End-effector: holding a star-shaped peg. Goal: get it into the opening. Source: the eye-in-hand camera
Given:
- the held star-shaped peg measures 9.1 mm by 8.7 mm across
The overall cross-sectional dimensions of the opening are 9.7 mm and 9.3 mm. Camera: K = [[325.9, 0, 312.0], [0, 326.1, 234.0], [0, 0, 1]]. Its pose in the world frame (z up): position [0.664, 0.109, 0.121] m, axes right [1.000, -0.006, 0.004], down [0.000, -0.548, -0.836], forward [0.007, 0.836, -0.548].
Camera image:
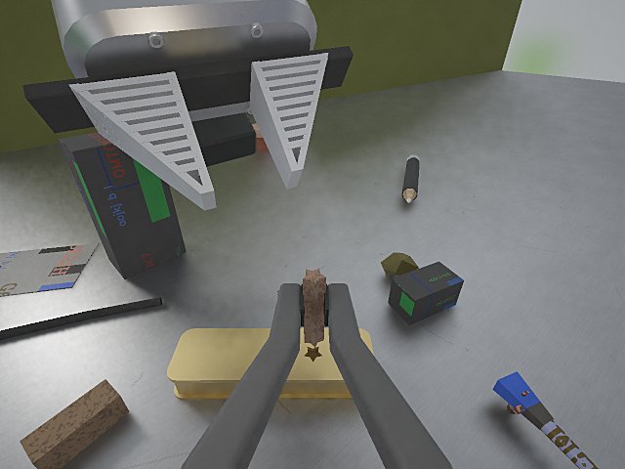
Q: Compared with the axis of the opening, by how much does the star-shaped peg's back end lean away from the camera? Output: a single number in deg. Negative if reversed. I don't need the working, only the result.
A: -5
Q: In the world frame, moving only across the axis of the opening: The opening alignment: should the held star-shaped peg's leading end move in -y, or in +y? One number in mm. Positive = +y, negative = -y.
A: 5.3
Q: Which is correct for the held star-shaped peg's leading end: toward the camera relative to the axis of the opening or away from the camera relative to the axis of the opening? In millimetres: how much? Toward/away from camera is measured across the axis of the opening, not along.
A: Toward, 5.3 mm
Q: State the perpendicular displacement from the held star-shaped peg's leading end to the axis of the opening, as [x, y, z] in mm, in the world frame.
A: [-0.1, 5.3, 0.0]
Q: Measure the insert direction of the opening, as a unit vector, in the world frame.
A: [0.00, 0.00, -1.00]
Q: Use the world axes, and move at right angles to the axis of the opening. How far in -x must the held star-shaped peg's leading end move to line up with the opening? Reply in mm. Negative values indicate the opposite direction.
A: 0.1
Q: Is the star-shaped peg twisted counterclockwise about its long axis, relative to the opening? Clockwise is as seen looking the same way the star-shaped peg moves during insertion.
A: Yes
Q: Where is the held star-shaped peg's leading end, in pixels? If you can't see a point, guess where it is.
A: (313, 339)
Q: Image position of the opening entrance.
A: (313, 353)
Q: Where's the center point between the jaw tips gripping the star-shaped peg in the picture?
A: (314, 292)
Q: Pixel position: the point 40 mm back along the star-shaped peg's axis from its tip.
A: (314, 278)
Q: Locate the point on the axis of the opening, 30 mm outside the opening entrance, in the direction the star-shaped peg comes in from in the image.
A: (313, 311)
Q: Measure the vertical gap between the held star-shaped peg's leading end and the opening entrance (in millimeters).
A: 17.1 mm
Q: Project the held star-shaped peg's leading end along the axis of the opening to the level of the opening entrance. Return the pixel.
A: (313, 362)
